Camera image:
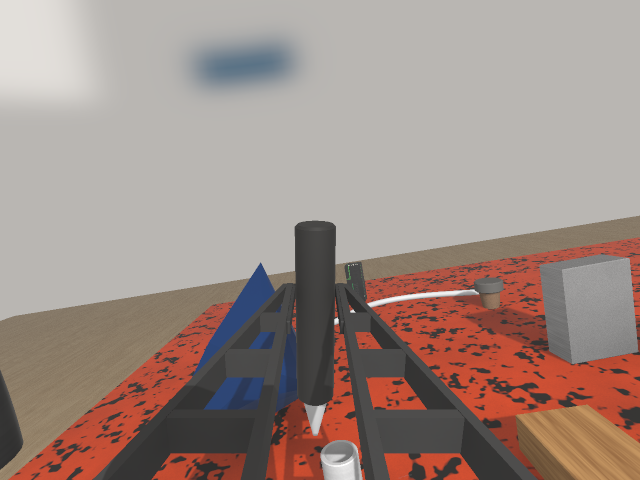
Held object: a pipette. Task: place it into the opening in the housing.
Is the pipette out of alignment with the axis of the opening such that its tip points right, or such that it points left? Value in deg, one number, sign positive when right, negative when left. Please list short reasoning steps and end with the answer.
Tip at (315, 434)
50 mm back along its center line: (315, 331)
If it were straight, that would be at (296, 325)
The difference has a component of 17.8 px right
At about 2.37 px/mm, that's 17.8 / 2.37 = 7.5 mm
Its back end leans asin(7.5 / 50) = 9° that way, so its tip points left
Answer: -9
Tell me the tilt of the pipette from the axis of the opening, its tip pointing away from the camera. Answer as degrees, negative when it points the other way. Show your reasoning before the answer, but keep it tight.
If it were straight, the pipette would be seen about 57° from end-on
It's seen about 47° from end-on
Its back end leans 57 - 47 = 10° closer to the camera, so its tip points farther from the camera
Answer: 10
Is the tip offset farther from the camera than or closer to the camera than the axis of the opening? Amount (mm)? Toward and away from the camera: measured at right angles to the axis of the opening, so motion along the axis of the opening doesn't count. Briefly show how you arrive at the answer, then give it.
Tip at (315, 434), opening at (338, 451)
Gap along the axis ≈ 3.2 mm
Pushed straight in, it lands at (316, 440)
Its miss has a component of 15.4 px farther from the camera
Scale that way ≈ 1.55 px/mm
Offset = 15.4 / 1.55 = 9.9 mm
Answer: Farther, 9.9 mm
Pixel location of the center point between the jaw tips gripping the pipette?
(315, 288)
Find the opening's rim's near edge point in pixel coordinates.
(341, 462)
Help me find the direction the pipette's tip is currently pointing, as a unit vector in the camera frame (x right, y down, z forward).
[0.00, 0.97, 0.23]
